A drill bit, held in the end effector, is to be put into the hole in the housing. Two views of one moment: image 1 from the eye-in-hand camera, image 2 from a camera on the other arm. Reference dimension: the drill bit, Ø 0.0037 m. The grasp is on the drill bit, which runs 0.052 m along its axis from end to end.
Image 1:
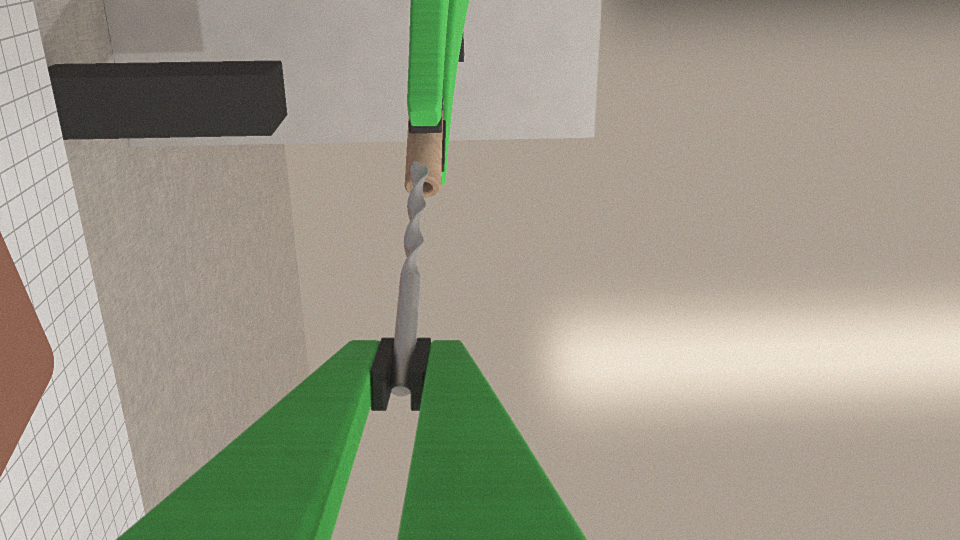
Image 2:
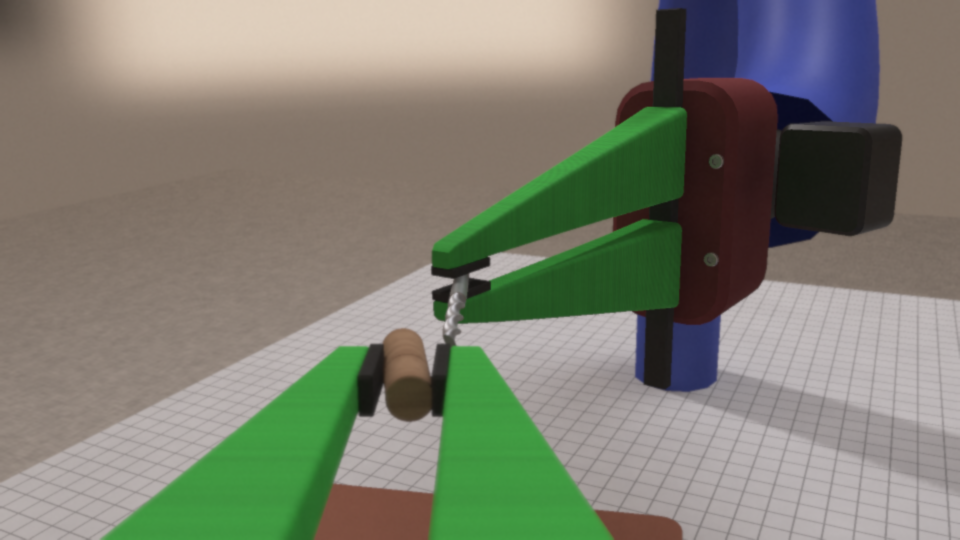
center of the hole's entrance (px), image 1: (422, 187)
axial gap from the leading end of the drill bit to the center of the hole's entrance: 1 mm
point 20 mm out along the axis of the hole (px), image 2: (397, 315)
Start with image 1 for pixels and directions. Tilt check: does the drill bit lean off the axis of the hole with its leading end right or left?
right
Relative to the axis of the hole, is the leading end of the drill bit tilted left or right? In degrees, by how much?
right, 2°
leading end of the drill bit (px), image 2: (449, 342)
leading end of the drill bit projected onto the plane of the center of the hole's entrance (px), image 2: (450, 344)
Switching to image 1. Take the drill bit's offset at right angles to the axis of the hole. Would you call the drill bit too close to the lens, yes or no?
Yes
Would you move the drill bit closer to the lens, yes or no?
No
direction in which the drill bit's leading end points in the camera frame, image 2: [-0.02, 0.23, -0.97]
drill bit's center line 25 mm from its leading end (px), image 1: (412, 261)
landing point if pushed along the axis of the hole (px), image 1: (420, 161)
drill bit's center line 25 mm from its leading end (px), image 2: (456, 305)
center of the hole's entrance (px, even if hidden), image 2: (402, 347)
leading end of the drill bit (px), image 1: (420, 166)
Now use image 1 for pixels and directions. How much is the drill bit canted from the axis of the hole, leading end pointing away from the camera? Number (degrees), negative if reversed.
9
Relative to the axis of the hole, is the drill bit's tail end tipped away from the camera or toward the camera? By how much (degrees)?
toward, 9°
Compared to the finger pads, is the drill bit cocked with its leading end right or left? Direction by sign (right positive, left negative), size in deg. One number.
1
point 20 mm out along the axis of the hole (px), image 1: (419, 269)
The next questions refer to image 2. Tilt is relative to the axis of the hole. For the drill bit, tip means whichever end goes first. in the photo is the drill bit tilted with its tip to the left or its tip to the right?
left
